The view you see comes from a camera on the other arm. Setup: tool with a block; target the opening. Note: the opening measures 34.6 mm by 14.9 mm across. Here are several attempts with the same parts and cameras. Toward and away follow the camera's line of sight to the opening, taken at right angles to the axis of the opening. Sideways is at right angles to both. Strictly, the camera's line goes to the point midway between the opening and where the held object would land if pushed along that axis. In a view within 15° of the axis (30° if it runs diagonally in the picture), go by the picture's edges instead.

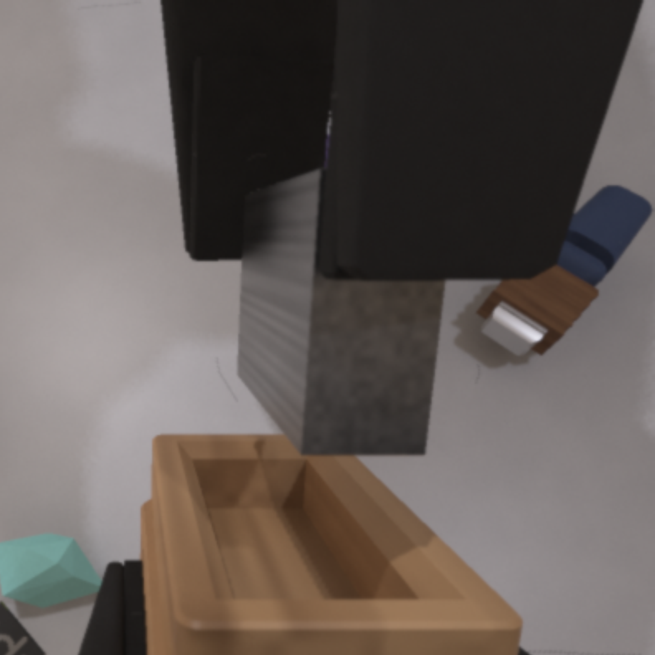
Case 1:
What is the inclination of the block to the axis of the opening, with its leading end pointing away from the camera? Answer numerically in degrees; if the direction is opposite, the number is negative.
0

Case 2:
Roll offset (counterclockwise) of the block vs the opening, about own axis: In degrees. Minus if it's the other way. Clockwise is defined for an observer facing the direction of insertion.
0

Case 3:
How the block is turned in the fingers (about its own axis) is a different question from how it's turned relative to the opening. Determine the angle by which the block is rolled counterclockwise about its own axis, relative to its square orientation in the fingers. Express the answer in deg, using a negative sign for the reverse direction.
-10
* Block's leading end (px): [310, 407]

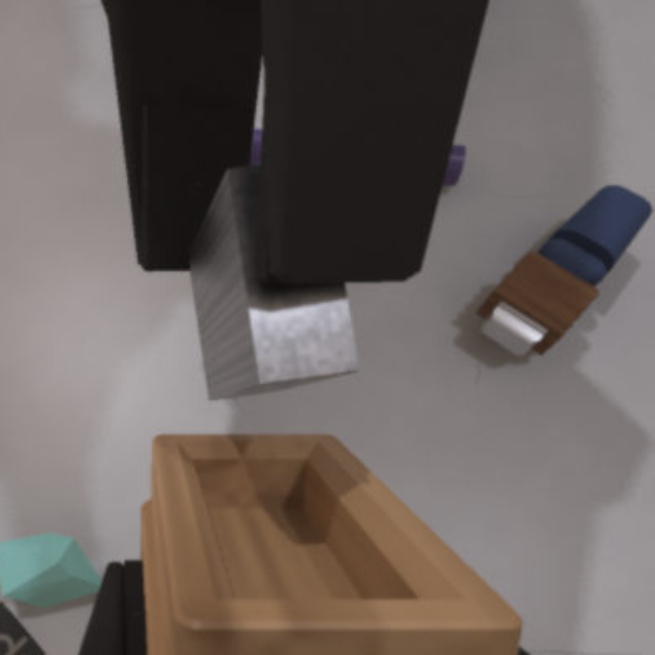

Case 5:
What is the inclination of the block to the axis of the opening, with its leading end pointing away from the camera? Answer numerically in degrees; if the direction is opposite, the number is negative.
-15

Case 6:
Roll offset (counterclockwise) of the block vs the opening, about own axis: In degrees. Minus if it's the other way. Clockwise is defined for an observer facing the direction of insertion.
3

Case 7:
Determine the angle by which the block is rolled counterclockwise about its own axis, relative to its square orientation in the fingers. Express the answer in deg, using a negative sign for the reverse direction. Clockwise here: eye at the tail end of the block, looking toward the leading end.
-14
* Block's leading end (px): [269, 389]

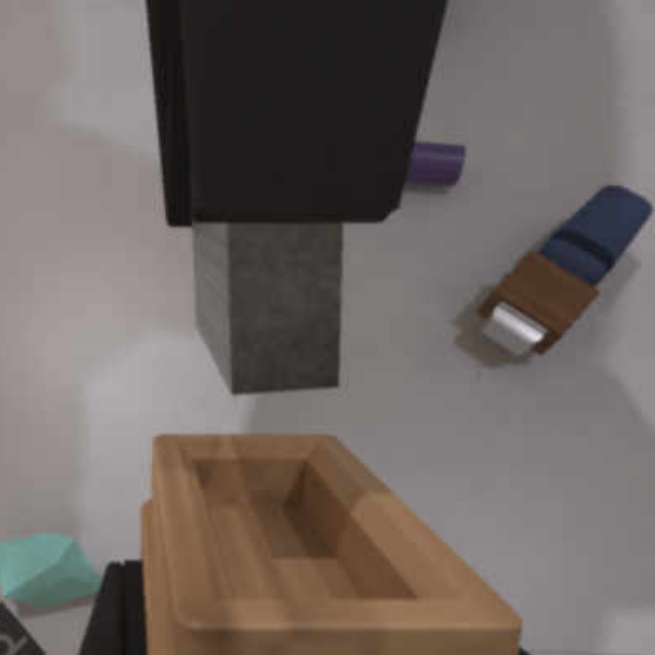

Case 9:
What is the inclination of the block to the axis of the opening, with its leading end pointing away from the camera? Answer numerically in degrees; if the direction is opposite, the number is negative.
5

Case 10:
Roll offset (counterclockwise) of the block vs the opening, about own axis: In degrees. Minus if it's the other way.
0

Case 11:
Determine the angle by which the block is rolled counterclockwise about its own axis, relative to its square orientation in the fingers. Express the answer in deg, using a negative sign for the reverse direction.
0
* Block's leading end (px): [253, 351]

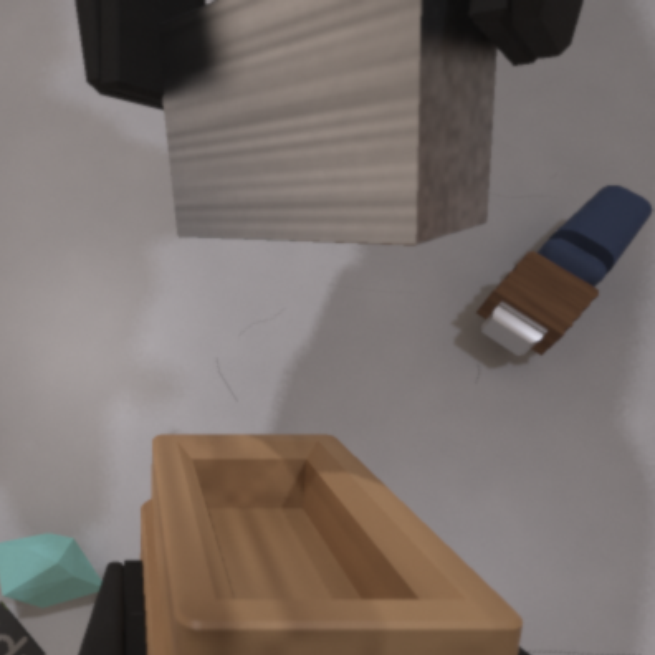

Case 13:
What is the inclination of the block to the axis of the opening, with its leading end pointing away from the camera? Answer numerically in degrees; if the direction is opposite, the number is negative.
8

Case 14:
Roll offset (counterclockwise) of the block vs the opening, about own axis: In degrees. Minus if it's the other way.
33
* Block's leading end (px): [308, 231]

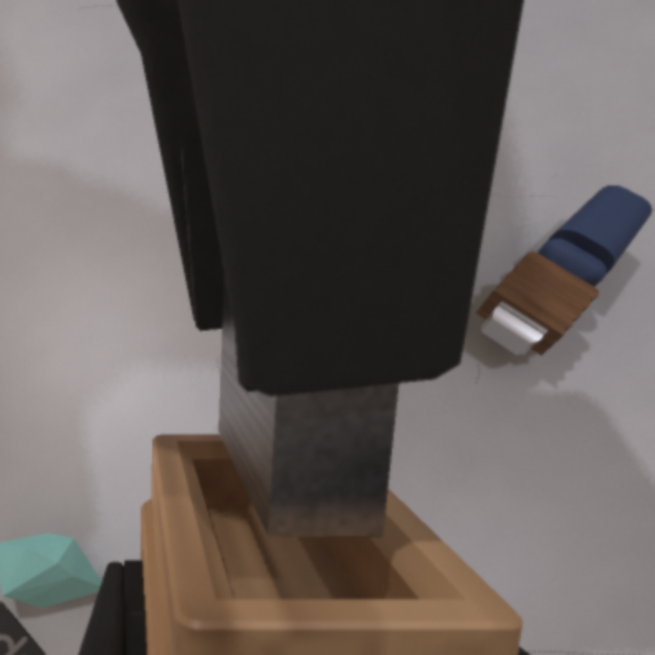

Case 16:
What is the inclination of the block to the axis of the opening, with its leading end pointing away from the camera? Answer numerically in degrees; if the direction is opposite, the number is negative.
0

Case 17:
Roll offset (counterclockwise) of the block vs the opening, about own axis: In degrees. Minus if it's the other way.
0

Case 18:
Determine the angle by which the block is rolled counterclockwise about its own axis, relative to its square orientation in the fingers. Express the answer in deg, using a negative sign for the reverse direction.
0
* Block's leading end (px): [283, 473]

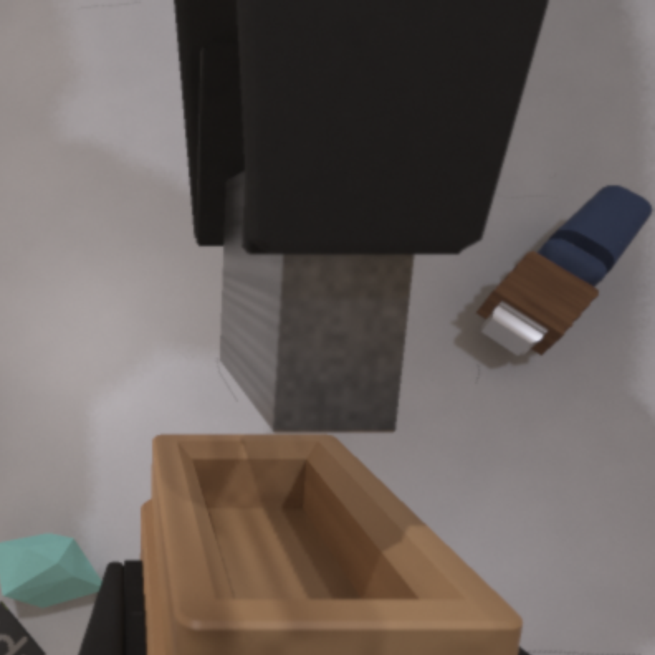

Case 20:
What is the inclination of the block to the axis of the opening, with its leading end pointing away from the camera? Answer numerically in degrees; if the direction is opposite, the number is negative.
0

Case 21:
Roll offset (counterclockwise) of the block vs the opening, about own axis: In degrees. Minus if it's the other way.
0

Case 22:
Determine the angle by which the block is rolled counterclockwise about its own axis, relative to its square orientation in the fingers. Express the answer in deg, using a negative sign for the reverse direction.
0
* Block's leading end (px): [287, 388]

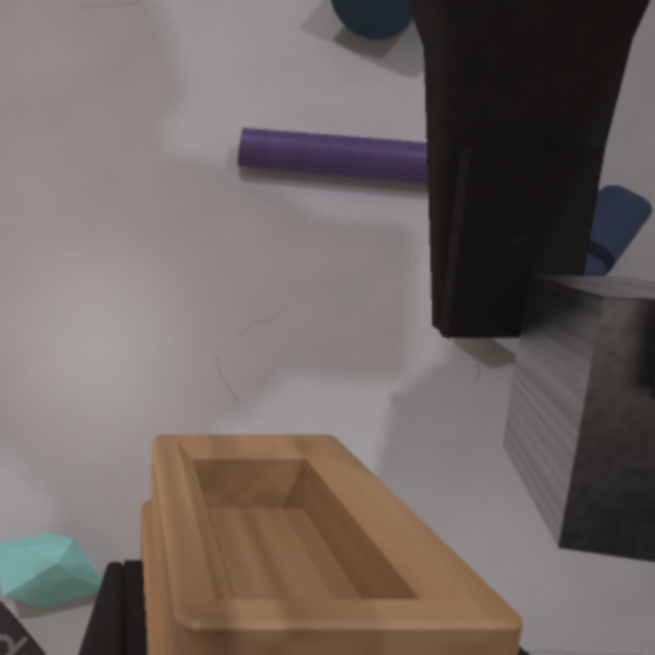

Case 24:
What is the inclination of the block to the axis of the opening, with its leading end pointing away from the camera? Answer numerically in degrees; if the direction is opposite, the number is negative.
0

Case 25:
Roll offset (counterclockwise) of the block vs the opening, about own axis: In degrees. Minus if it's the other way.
-22

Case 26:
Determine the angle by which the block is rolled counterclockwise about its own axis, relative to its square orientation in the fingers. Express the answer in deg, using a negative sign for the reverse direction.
-23
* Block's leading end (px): [578, 493]

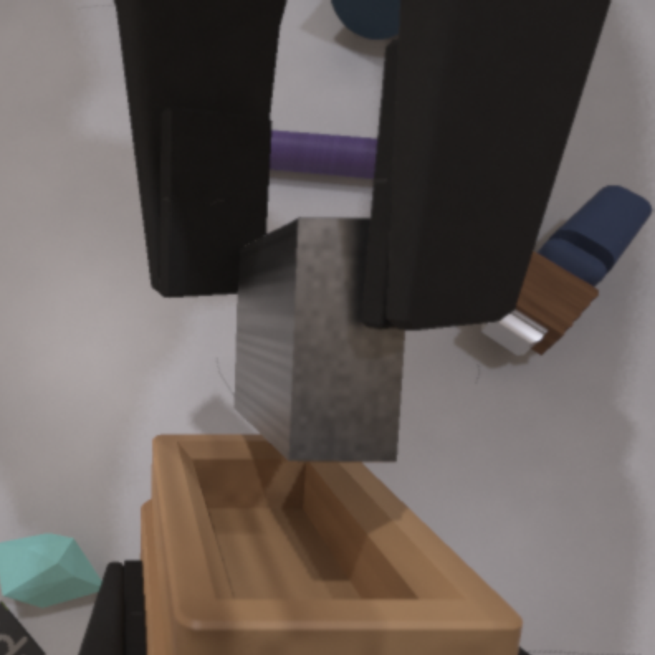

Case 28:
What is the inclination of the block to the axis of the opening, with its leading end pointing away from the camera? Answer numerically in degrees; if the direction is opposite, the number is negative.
-6

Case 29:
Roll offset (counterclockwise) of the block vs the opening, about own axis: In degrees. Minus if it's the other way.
0

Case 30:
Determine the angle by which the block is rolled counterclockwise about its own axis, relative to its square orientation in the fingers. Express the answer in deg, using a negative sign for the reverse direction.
-30
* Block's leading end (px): [298, 430]
